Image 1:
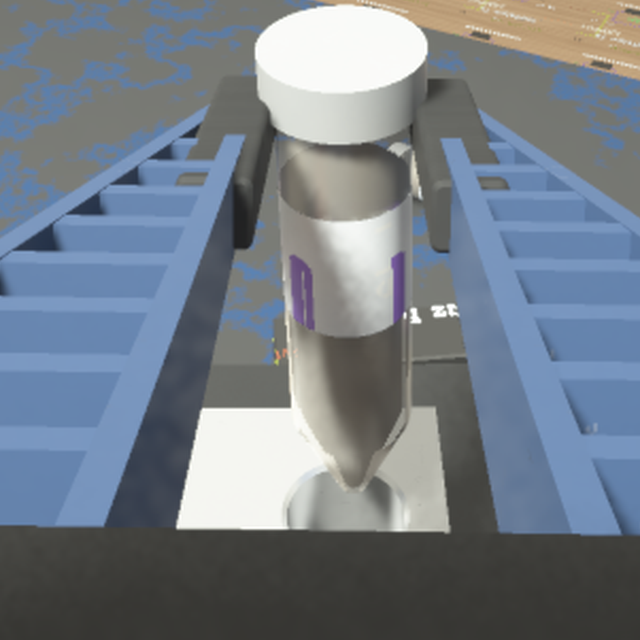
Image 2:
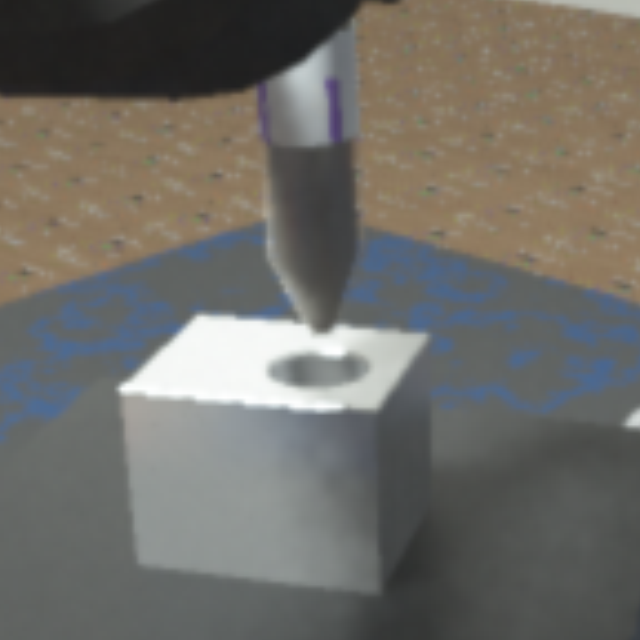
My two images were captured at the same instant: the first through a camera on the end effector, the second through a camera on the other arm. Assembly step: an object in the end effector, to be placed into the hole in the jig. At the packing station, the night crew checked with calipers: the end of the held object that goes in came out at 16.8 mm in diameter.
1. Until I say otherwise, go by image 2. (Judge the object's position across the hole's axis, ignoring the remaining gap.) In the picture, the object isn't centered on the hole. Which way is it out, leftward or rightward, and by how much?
Rightward, 1.1 mm
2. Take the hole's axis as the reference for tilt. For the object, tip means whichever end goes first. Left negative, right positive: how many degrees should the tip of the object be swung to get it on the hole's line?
-2°
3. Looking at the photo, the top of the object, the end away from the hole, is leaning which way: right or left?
left
